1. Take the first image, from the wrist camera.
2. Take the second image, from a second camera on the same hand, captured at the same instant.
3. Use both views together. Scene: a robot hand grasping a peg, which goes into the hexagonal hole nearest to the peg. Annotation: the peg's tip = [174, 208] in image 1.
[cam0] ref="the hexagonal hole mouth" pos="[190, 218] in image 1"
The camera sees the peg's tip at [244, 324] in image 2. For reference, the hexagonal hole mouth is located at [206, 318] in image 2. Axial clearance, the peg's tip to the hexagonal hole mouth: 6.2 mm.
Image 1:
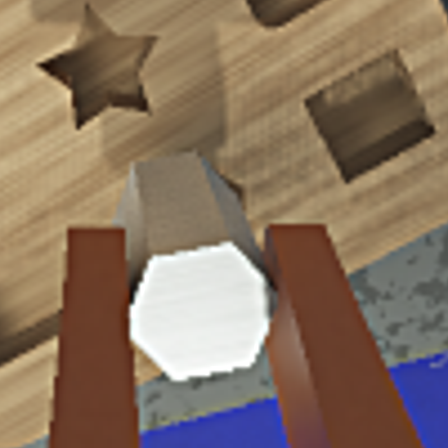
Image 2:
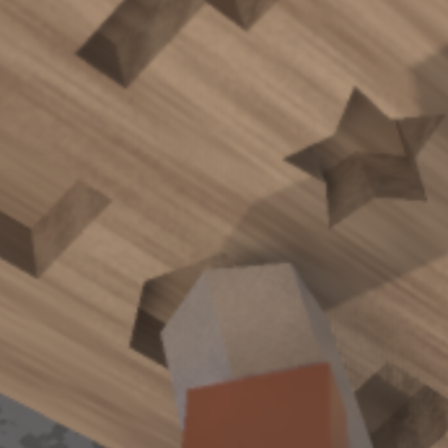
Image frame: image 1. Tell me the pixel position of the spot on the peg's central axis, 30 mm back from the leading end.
[200, 308]
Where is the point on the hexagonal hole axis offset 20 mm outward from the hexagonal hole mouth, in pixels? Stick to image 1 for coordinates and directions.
[208, 277]
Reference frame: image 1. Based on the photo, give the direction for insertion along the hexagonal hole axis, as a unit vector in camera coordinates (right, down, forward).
[-0.02, -0.44, 0.90]
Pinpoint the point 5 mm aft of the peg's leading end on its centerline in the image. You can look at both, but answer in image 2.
[254, 358]
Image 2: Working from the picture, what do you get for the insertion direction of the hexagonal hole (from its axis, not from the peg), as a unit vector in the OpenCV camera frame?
[-0.20, -0.56, 0.80]
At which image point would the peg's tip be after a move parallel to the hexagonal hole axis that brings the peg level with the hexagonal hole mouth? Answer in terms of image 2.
[233, 285]
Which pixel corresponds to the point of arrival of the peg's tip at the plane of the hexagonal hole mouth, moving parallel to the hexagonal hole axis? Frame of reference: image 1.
[170, 192]
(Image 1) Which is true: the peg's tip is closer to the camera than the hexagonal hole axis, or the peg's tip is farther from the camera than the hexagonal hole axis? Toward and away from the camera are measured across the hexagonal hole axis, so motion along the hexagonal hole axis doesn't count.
Closer
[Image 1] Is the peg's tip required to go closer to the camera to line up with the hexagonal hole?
No
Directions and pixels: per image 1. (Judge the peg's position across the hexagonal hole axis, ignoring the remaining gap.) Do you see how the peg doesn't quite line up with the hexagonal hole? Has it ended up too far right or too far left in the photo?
It's ended up too far left.
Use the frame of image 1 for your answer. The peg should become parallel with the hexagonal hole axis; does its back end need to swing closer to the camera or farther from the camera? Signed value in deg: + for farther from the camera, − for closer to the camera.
0.0
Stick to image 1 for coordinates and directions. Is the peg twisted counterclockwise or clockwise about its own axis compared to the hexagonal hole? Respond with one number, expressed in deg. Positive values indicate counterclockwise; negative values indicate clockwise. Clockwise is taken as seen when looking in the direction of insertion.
-19.5
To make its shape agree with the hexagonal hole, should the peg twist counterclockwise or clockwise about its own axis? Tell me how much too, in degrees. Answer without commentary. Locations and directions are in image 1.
Counterclockwise, 19.5°
